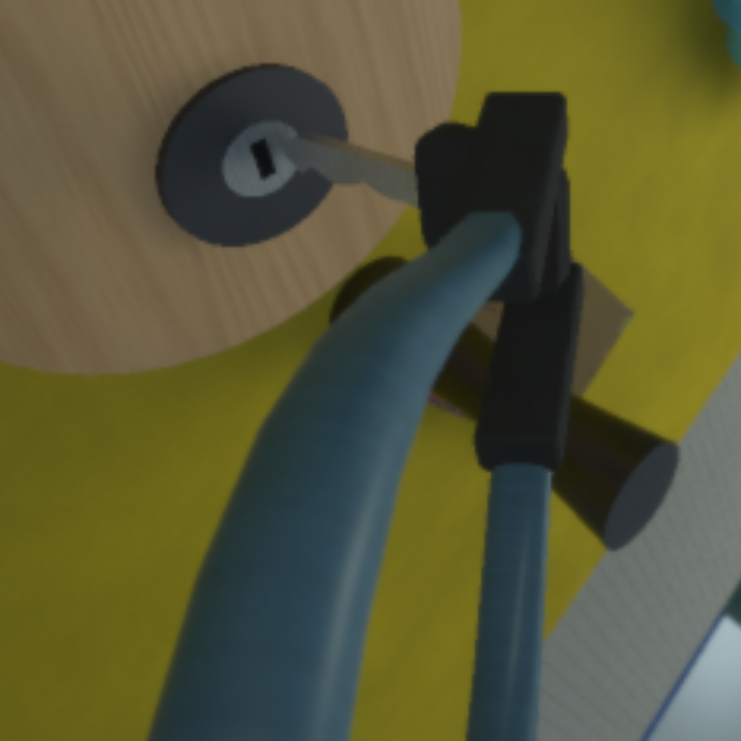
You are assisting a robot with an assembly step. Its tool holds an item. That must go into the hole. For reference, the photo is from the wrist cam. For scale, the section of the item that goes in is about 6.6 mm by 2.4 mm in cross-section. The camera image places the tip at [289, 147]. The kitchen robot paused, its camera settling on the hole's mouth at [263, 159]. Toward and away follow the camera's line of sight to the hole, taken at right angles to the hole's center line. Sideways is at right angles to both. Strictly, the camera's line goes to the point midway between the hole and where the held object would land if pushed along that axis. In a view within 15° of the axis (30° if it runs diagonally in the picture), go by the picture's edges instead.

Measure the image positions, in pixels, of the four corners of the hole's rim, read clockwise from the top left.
[249, 145], [264, 137], [276, 172], [261, 180]
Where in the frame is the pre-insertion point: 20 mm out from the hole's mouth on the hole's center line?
[342, 211]
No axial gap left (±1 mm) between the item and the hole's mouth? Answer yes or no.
Yes
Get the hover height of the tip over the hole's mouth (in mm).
0.5 mm
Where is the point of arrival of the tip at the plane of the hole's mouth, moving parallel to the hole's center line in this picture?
[287, 146]
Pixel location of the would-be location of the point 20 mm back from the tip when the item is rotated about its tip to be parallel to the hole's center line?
[368, 197]
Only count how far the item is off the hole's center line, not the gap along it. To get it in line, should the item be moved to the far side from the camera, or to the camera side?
To the camera side, 2.1 mm.
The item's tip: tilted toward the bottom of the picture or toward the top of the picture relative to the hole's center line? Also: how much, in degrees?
Down, 12°
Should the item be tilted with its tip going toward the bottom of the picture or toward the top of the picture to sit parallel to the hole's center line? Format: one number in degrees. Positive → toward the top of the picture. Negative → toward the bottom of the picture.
12
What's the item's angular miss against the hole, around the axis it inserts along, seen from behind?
9 degrees clockwise
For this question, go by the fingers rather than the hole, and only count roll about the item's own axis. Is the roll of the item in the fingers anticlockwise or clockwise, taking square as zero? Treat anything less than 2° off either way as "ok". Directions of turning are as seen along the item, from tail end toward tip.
Clockwise
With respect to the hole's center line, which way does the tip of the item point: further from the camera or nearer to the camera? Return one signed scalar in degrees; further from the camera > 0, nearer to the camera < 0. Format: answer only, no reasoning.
-6
